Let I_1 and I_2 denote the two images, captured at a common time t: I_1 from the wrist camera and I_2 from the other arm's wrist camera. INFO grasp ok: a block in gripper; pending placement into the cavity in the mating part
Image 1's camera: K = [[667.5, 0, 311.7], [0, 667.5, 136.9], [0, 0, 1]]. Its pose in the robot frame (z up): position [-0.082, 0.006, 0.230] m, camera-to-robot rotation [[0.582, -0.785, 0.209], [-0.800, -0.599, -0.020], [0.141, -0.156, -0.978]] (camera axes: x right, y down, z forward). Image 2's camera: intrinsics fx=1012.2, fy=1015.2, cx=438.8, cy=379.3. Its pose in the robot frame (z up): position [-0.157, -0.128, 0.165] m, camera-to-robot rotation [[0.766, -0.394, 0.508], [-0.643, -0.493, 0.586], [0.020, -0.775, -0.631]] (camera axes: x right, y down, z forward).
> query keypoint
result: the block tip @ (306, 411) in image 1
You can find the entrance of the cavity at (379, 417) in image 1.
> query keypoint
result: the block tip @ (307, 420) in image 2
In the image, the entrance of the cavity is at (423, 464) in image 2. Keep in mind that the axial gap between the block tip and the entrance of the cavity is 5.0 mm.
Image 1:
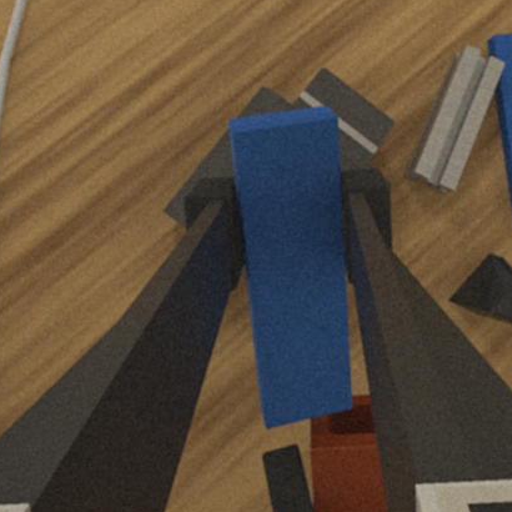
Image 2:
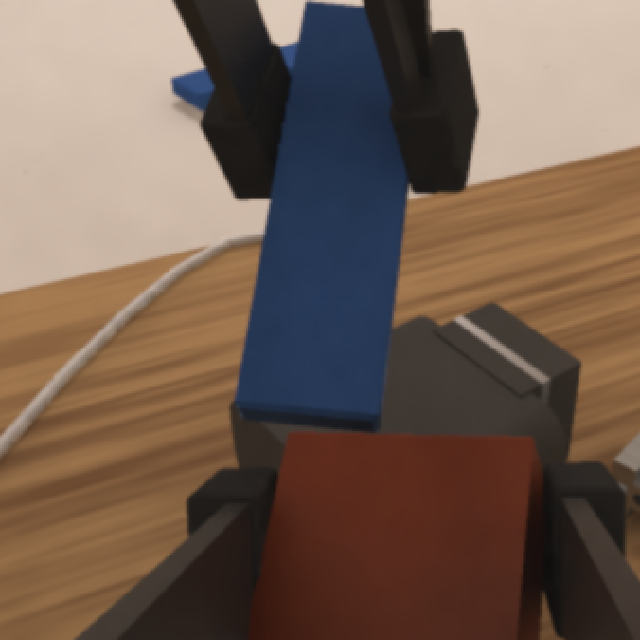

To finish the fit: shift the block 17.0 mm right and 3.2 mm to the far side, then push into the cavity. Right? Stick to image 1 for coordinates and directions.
No. Swing the block's tail end 7 degrees to the far side, pivoting on its leading end. Twist it 14 degrees clockwise, as seen from its tail end. Then make that move, and guide it straight in.
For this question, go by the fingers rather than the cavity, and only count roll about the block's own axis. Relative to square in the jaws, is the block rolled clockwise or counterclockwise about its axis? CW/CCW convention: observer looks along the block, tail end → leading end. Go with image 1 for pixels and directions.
Counterclockwise
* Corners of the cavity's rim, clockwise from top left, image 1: (327, 406), (427, 401), (434, 429), (329, 435)
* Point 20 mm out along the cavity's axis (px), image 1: (376, 342)
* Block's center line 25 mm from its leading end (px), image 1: (299, 320)
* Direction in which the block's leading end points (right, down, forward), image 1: [0.06, 0.93, 0.36]
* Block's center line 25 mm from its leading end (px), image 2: (330, 265)
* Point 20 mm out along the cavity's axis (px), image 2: (440, 341)
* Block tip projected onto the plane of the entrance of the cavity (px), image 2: (301, 452)
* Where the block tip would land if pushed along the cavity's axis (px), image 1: (308, 429)
